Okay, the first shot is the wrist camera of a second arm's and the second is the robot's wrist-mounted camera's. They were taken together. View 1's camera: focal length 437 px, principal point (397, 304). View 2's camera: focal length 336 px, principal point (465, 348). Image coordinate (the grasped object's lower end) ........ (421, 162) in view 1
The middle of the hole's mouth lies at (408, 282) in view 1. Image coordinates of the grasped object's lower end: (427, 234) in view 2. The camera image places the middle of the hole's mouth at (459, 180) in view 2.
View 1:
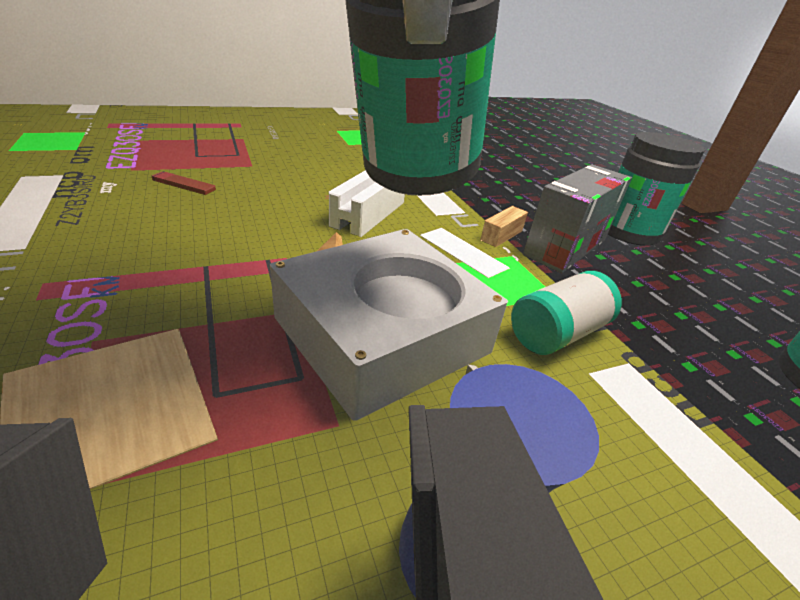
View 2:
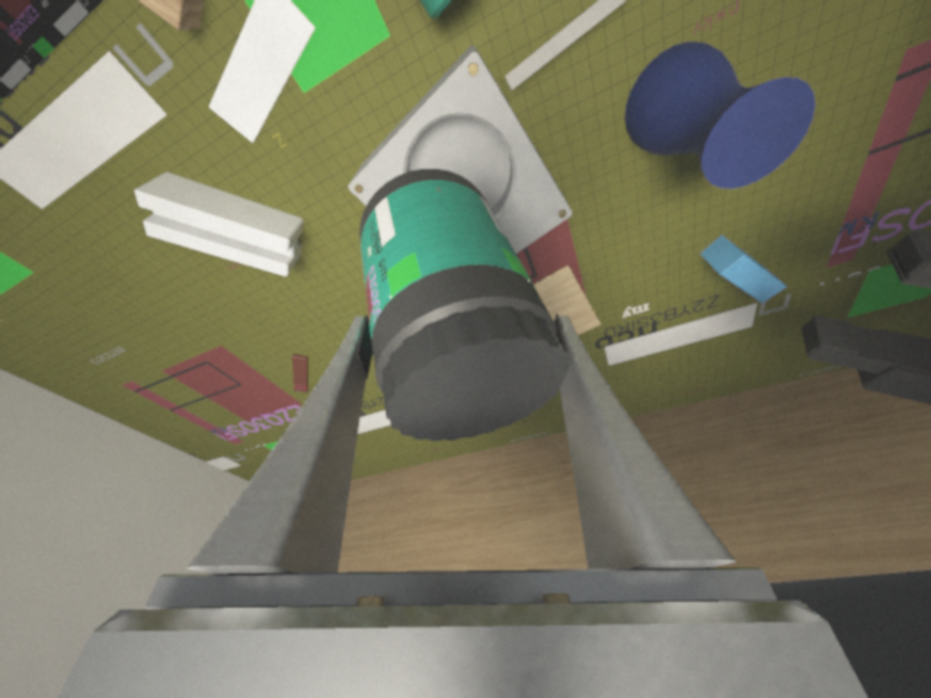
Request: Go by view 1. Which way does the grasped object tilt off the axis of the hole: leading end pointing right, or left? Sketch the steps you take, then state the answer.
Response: Leading end at (421, 162)
50 mm back along its center line: (422, 68)
If it were straight, that would be at (435, 62)
The difference has a component of 11.7 px left
At about 2.07 px/mm, that's 11.7 / 2.07 = 5.7 mm
Its tail end leans asin(5.7 / 50) = 7° that way, so its leading end points right
Final answer: right
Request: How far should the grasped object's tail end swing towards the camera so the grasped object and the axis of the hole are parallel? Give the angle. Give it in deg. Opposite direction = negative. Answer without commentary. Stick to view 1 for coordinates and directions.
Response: -14
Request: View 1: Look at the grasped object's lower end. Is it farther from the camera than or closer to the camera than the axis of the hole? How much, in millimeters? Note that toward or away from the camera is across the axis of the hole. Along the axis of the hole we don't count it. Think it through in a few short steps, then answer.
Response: View 1: leading end at (421, 162), hole at (408, 282)
View 2: leading end at (427, 234), hole at (459, 180)
Let g be the gap along the axis, d the offset away from view 1's camera, and s the offset to the right in view 1
s ≈ -1.7 mm
In view 1 it looks 67.7 mm out along the axis: 0.83 g + 0.55 d = 67.7
In view 2 it looks -16.0 mm across the axis (right is positive): -1.0 d + 0.02 s = -16.0
Solving: g = 71.0 mm, d = 16.0 mm
Final answer: farther, 16.0 mm
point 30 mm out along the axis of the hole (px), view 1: (414, 240)
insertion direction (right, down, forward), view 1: [-0.10, 0.80, 0.60]
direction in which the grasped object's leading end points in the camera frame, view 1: [0.04, 0.64, 0.77]
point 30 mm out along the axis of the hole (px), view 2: (459, 199)
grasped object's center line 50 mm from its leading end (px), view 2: (450, 303)
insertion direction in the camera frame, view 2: [-0.01, -0.71, 0.70]
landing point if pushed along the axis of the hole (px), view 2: (434, 182)
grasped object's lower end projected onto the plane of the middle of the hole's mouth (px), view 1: (407, 268)
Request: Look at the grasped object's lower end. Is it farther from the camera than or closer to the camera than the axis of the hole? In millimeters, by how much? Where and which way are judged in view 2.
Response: farther, 2.9 mm
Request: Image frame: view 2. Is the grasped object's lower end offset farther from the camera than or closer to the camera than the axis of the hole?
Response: farther
